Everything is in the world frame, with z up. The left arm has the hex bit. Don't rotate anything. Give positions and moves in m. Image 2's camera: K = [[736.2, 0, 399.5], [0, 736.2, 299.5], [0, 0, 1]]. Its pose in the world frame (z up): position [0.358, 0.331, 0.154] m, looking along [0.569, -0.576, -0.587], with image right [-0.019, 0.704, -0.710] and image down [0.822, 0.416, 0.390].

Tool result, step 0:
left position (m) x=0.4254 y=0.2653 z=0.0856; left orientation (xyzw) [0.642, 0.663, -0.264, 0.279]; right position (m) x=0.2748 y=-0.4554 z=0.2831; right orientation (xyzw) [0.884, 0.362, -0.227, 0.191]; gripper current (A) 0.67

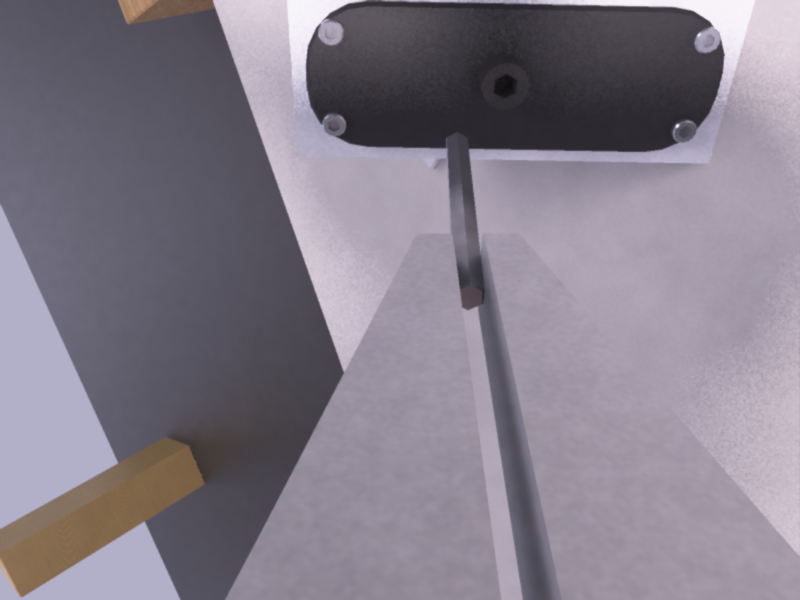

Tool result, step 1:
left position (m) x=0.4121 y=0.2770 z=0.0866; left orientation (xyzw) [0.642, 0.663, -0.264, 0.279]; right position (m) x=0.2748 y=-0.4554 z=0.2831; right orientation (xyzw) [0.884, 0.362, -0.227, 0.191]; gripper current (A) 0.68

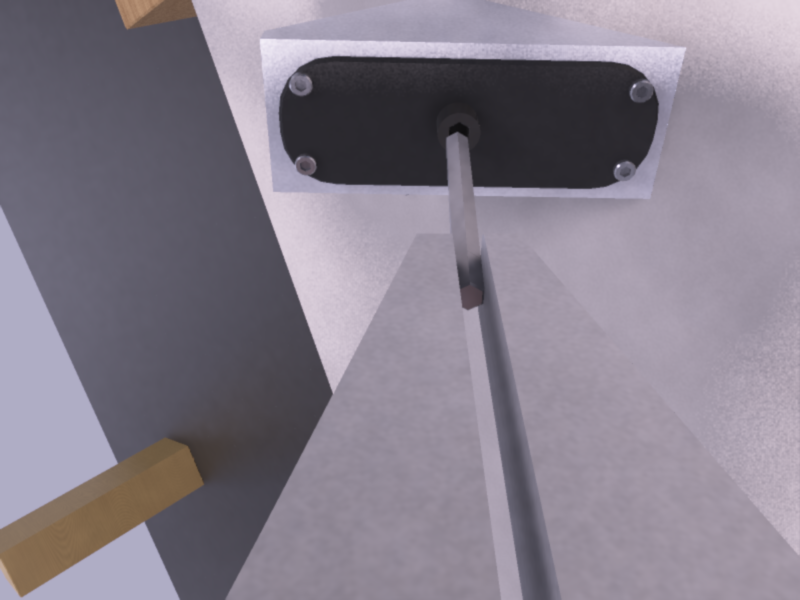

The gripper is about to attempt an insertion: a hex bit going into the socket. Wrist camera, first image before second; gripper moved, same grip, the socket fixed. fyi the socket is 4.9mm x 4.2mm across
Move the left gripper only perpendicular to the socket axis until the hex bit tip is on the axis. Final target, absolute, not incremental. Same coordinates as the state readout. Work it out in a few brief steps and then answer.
Now at x=0.4121 y=0.2770 z=0.0866
Move by x=0.0062 y=0.0015 z=-0.0015
x: 0.4121 + 0.0062 = 0.4183
y: 0.2770 + 0.0015 = 0.2785
z: 0.0866 - 0.0015 = 0.0851
So: x=0.4183 y=0.2785 z=0.0851
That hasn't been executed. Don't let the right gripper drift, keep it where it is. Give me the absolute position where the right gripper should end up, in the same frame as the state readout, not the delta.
x=0.2748 y=-0.4554 z=0.2831
